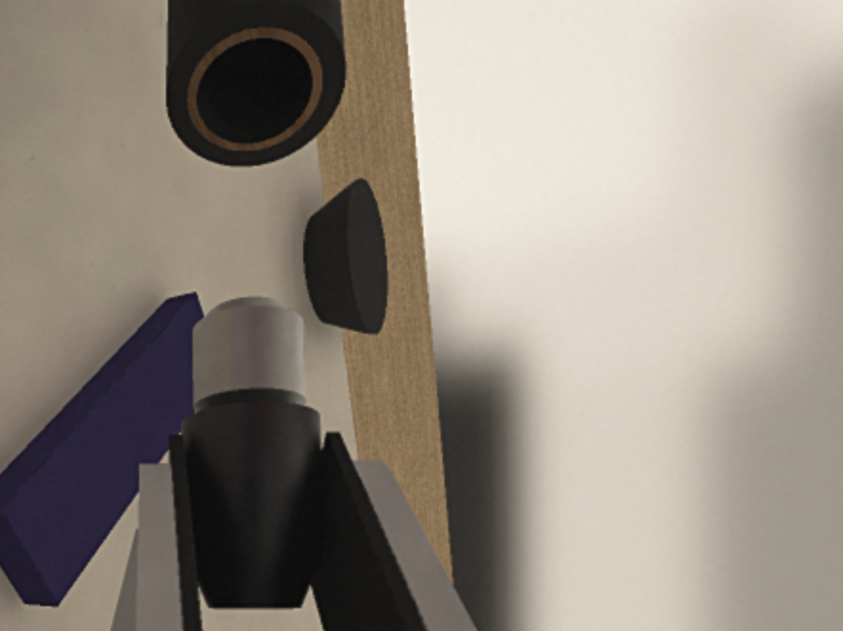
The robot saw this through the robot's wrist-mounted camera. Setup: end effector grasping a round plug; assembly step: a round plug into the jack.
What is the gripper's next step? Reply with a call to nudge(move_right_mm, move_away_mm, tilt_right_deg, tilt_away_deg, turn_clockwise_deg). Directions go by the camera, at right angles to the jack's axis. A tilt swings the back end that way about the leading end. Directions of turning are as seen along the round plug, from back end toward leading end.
nudge(1.5, -8.0, 0, -11, 0)
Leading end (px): [246, 314]
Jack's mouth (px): [253, 95]
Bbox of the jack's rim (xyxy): [196, 37, 312, 143]
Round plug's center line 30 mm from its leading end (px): [252, 549]
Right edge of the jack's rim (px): [312, 85]
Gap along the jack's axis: 2.63 cm
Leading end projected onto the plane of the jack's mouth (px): [243, 149]
